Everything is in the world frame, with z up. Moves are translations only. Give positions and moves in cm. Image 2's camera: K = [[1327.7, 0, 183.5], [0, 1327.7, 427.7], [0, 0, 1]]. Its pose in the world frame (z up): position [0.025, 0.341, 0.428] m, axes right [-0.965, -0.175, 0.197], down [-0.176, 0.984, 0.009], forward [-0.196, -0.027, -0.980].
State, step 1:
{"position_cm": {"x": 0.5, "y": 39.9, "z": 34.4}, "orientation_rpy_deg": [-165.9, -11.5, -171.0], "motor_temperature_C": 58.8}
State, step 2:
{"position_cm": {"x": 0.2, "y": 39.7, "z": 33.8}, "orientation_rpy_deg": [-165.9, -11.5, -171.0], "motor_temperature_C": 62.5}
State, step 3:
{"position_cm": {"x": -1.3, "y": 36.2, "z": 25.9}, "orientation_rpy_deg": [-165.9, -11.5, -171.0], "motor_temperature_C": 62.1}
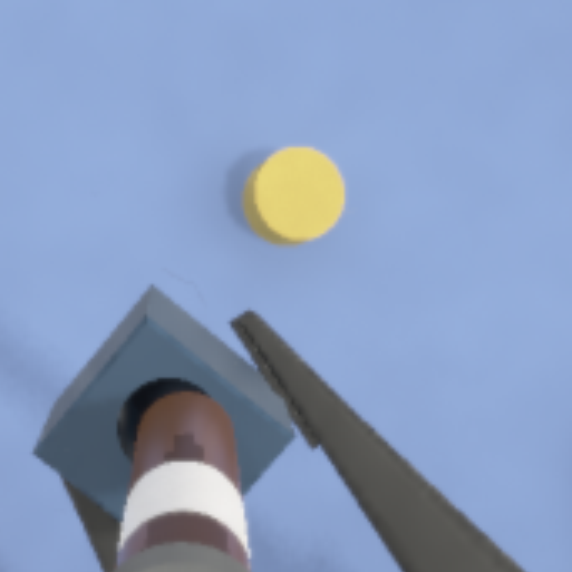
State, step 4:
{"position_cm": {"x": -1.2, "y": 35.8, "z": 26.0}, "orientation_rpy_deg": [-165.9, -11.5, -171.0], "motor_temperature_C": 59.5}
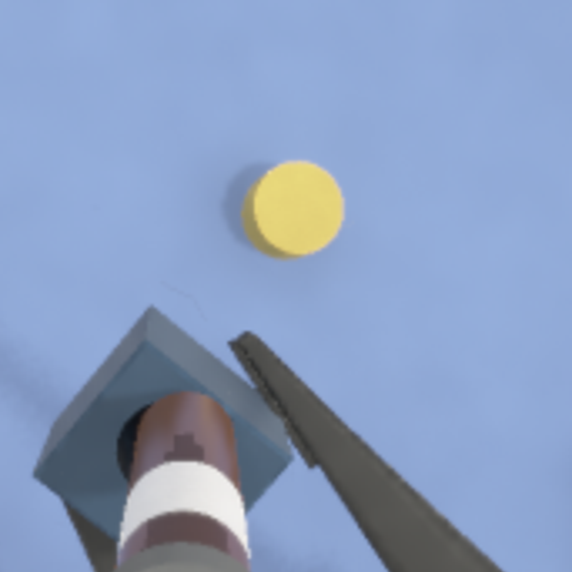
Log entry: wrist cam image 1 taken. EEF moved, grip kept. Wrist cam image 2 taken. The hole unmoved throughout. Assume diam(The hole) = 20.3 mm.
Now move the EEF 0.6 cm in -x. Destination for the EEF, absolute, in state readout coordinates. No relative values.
{"x": -1.8, "y": 35.8, "z": 26.0}
